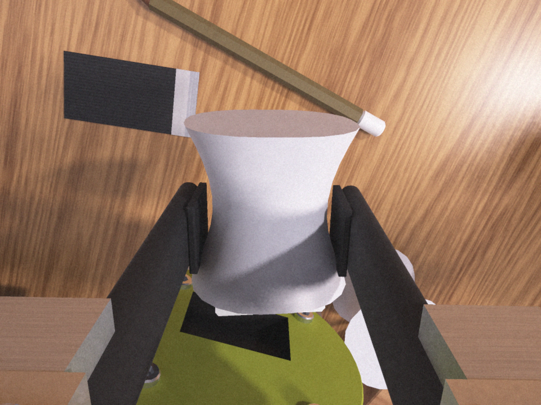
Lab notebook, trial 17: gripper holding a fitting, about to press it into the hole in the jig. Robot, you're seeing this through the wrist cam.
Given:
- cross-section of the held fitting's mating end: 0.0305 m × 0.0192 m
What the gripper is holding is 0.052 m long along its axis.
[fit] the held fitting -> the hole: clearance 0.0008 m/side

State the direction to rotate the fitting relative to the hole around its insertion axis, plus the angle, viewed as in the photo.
clockwise, 6°
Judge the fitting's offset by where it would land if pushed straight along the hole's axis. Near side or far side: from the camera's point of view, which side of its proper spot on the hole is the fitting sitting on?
Far side
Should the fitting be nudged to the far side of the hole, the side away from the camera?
No
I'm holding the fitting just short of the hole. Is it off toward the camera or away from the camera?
It's off away from the camera.
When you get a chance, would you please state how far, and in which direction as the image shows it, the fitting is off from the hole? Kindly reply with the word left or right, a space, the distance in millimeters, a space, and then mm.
right 5.3 mm
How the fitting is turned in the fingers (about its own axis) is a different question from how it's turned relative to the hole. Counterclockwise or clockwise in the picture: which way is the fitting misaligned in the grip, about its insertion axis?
counterclockwise
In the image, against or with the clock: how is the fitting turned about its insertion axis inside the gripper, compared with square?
against the clock
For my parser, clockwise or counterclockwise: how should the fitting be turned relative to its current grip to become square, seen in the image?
clockwise
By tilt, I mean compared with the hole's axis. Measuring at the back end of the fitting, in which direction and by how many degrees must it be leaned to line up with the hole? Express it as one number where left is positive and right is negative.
-16°
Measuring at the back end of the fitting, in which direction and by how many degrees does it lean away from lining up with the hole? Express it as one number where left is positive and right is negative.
+16°
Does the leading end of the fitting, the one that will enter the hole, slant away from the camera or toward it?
away
